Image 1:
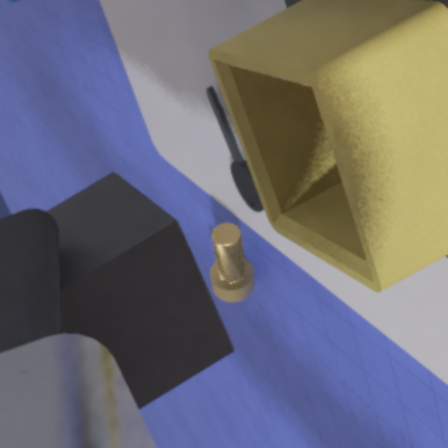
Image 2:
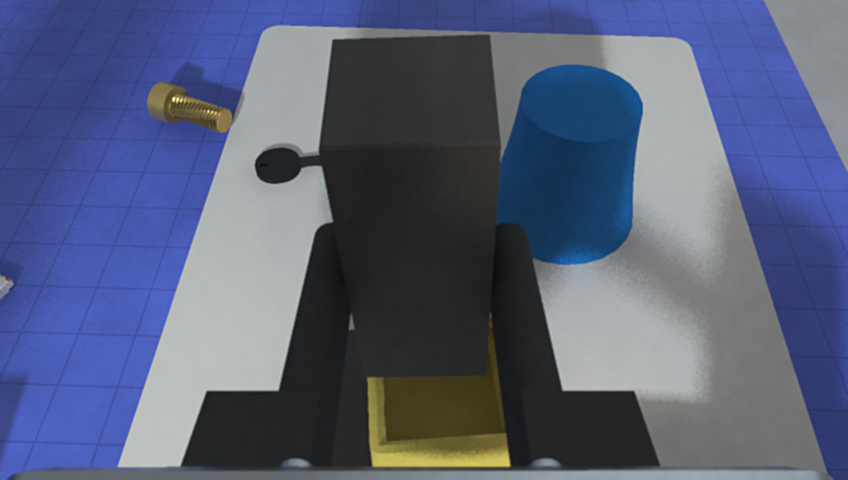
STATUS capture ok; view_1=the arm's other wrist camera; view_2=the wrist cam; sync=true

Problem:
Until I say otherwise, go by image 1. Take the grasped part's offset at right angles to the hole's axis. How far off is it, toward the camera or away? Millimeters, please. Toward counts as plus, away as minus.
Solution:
-2 mm

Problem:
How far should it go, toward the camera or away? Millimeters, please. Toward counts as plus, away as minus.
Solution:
+2 mm

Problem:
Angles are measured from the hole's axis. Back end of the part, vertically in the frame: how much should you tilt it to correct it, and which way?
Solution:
3°, up

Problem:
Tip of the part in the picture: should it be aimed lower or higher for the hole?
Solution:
lower

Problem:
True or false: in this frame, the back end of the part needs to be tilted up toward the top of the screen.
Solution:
True

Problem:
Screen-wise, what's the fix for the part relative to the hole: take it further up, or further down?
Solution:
Take it further up on the screen.

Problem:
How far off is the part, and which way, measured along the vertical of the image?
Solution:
5 mm toward the bottom

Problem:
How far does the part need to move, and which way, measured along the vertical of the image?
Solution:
5 mm toward the top
